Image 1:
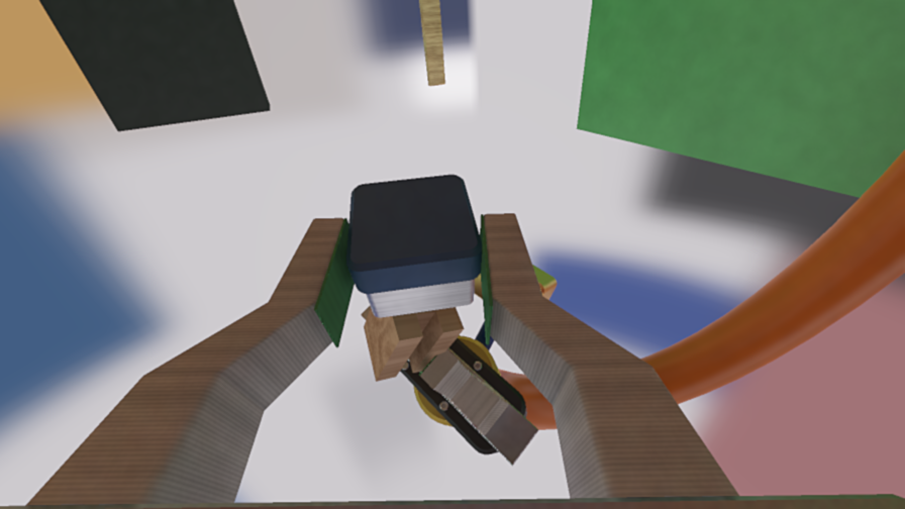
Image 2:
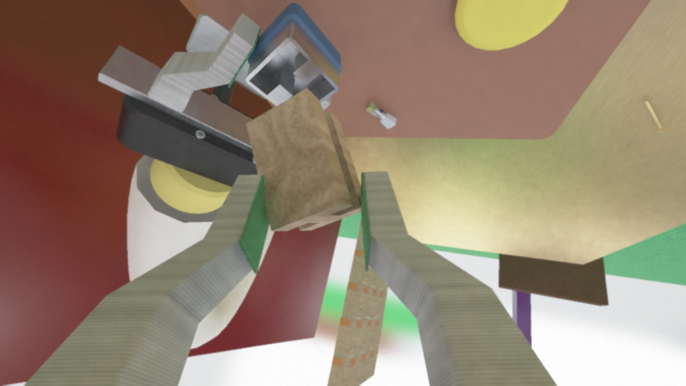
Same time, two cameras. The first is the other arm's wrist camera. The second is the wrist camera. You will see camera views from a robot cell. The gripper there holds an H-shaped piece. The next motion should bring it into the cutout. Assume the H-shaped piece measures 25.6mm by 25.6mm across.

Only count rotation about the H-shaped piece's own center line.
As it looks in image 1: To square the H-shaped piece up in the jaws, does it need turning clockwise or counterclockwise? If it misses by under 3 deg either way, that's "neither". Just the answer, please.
Counterclockwise
